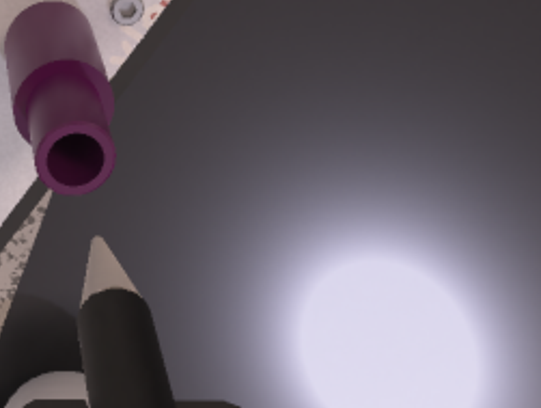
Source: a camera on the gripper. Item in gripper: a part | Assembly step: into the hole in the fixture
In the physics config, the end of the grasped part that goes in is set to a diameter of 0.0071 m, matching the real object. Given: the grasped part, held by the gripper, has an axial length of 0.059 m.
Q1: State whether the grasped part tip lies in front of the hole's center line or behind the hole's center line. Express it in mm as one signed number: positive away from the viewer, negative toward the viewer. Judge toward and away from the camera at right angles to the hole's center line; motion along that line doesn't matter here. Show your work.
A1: Tip at [97, 241], hole at [75, 160]
Gap along the axis ≈ 31.4 mm
Pushed straight in, it lands at [72, 135]
Its miss has a component of 24.4 px toward the viewer
Scale that way ≈ 6.67 px/mm
Offset = 24.4 / 6.67 = 3.7 mm
Answer: -3.7

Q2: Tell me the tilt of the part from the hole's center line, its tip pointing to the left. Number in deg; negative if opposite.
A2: -1

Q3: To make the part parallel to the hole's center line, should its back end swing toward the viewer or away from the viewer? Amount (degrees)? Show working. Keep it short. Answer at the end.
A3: Tip at [97, 241]
30 mm back along its center line: [125, 375]
If it were straight, that would be at [131, 386]
The difference has a component of 12.0 px toward the viewer
At about 8.56 px/mm, that's 12.0 / 8.56 = 1.4 mm
Its back end leans asin(1.4 / 30) = 3° that way, so its tip points away from the viewer
Answer: away, 3°

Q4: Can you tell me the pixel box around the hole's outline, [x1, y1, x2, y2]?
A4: [46, 133, 104, 186]

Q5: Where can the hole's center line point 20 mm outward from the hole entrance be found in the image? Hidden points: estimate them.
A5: [90, 225]
